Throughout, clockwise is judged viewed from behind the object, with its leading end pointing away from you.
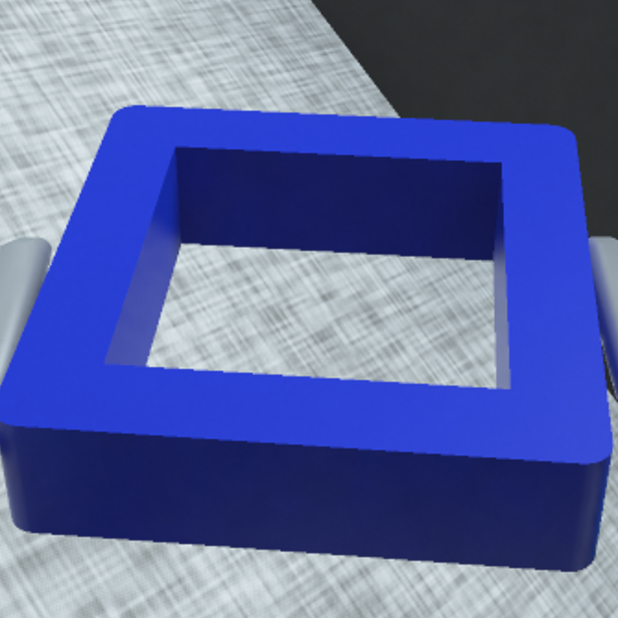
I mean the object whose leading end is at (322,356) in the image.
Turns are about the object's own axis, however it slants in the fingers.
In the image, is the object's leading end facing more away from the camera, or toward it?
away
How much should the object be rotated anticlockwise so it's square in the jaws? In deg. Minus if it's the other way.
5
